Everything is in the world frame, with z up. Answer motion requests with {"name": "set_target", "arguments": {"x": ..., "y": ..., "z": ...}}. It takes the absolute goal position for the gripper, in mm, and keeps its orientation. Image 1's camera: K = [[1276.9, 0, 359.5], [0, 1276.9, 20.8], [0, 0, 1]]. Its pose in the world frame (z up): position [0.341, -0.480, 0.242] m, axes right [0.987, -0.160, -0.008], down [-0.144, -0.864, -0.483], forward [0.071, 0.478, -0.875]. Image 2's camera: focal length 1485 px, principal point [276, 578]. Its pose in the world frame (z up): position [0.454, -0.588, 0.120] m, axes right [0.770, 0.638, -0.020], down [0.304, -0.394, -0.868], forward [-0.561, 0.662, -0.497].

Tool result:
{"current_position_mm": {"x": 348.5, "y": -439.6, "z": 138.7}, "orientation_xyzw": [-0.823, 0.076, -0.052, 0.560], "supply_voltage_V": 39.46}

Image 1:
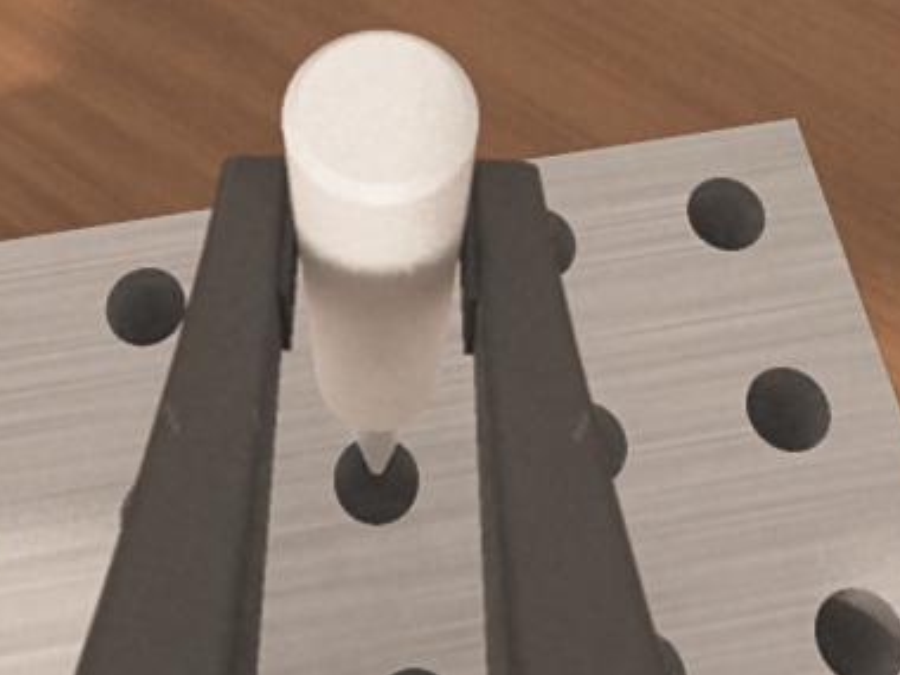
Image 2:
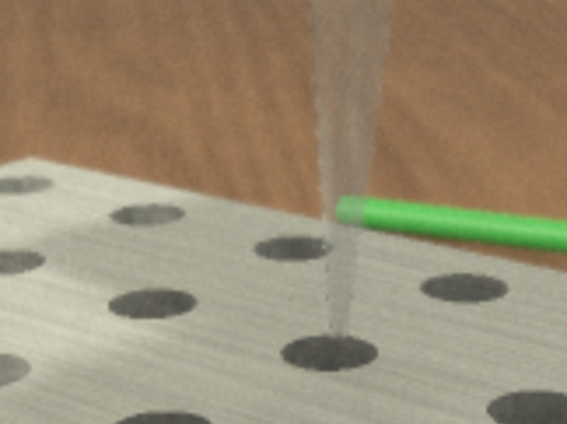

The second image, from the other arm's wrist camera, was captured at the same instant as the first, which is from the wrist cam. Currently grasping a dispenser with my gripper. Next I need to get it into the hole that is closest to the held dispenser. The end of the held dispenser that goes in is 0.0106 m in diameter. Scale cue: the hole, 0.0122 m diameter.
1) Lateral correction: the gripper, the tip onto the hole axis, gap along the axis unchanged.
{"name": "set_target", "arguments": {"x": 348.2, "y": -441.1, "z": 138.7}}
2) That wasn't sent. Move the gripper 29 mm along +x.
{"name": "set_target", "arguments": {"x": 377.5, "y": -439.6, "z": 138.7}}
